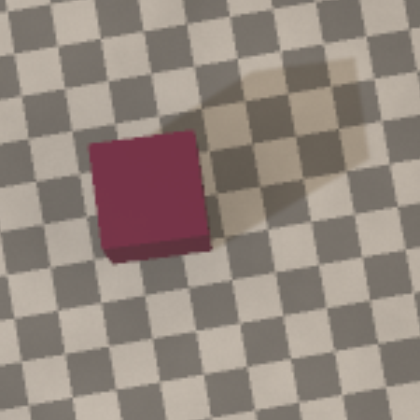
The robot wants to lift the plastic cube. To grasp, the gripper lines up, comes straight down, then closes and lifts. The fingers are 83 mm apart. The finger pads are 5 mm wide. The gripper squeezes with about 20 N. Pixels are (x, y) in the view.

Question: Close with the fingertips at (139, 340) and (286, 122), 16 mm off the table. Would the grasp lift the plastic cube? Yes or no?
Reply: No
